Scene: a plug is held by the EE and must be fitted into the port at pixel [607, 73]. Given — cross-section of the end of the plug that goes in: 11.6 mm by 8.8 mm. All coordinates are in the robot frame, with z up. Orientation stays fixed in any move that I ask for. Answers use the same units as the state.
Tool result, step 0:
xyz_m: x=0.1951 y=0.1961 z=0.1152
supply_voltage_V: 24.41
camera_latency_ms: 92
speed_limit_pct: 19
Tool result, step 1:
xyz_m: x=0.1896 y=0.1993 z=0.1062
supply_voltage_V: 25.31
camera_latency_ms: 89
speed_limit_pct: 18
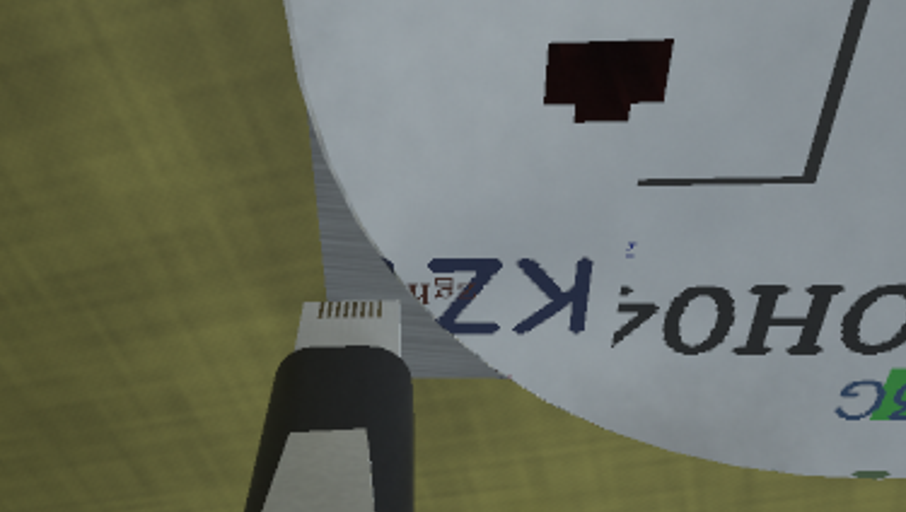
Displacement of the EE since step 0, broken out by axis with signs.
x=-0.0055 y=0.0032 z=-0.0090

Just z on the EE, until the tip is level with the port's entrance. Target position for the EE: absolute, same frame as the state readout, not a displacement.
x=0.1896 y=0.1993 z=0.1031

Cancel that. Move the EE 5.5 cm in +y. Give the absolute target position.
x=0.1896 y=0.2543 z=0.1062
